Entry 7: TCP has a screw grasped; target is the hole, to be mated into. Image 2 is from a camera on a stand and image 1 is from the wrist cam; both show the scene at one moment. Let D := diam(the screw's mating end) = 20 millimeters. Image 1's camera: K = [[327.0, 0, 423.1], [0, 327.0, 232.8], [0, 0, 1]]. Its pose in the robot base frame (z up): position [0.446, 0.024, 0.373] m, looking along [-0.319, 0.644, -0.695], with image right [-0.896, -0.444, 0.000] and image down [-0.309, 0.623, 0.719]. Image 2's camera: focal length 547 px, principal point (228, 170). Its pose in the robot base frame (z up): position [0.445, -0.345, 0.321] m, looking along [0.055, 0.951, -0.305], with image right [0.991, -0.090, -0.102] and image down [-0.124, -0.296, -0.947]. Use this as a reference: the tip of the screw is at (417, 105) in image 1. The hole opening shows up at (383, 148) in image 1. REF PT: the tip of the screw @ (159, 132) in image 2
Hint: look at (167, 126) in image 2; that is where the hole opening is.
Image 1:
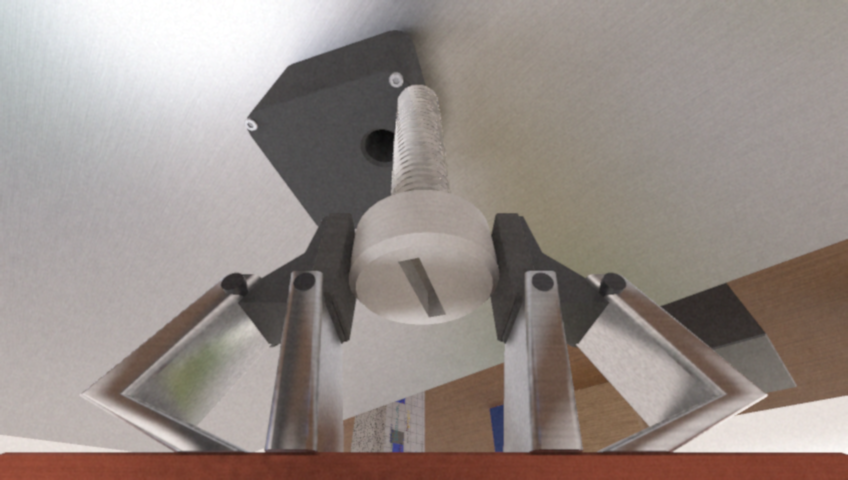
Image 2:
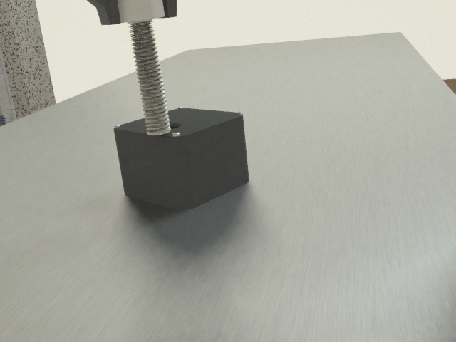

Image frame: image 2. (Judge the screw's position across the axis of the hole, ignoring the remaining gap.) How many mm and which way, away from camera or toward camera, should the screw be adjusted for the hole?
31 mm away from the camera.

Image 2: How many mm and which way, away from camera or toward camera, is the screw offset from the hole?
31 mm toward the camera.

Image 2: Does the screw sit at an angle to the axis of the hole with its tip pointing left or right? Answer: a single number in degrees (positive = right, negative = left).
+1
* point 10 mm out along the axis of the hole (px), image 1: (381, 158)
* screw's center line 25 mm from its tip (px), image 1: (418, 131)
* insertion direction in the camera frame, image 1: [0.00, -0.72, 0.70]
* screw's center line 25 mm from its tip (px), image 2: (153, 101)
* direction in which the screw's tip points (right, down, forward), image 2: [0.13, 0.94, 0.32]
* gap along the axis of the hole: 3 mm
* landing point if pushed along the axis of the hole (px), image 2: (159, 136)
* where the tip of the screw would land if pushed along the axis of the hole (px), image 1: (418, 102)
